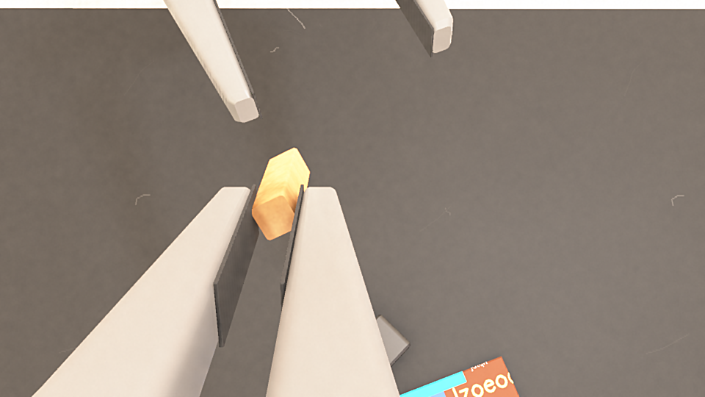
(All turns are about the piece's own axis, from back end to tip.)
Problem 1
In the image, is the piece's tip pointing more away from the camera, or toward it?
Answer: Away
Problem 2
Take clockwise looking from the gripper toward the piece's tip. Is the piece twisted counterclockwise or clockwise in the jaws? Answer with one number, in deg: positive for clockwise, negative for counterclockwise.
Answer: -27
